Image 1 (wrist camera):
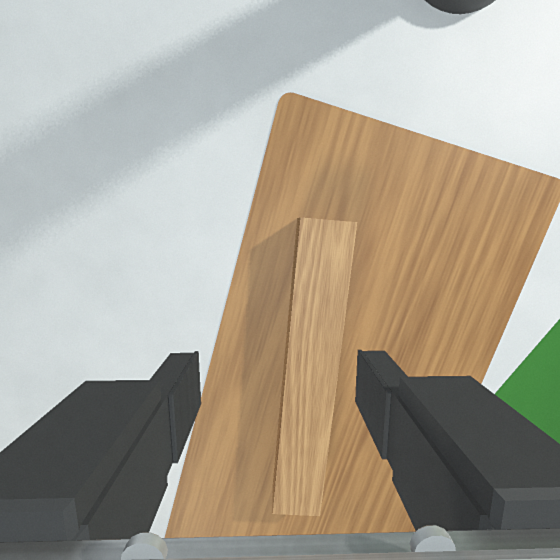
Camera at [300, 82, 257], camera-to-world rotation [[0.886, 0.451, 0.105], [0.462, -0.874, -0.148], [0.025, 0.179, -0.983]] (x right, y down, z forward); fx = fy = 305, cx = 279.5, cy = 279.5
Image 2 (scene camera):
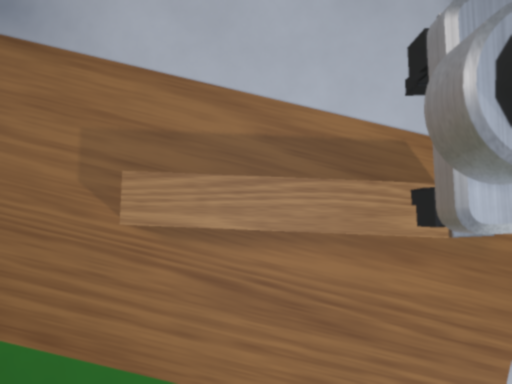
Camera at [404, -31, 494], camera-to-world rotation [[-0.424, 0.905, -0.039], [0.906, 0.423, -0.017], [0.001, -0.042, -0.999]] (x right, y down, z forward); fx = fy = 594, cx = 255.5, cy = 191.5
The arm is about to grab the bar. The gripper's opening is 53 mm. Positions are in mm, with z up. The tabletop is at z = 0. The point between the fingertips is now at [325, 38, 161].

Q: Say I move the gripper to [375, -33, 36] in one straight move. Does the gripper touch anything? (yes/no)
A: no
